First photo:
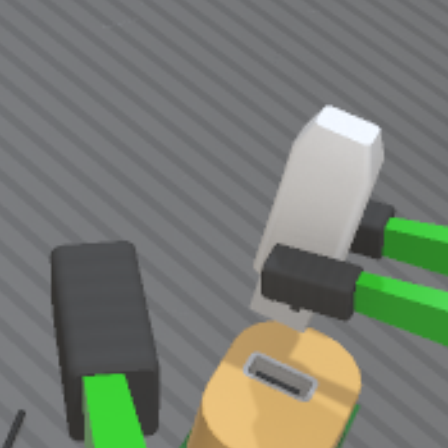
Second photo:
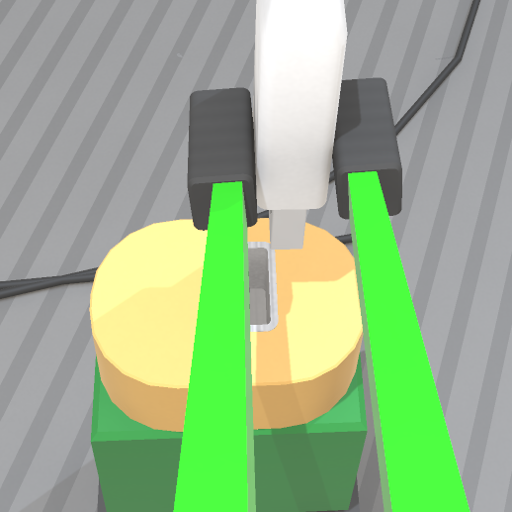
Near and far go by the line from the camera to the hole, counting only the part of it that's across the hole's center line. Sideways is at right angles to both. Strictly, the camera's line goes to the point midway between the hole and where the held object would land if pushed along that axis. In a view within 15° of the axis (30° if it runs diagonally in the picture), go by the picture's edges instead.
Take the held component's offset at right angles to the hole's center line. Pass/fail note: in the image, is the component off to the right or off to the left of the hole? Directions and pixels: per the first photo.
Off to the left
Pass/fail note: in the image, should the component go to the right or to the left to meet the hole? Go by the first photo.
To the right
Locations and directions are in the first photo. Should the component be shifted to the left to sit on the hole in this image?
No
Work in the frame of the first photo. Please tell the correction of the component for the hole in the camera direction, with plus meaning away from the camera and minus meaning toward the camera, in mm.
-5.2 mm
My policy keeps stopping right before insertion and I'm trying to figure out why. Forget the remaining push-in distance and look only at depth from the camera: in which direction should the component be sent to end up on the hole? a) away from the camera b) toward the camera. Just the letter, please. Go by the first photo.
b
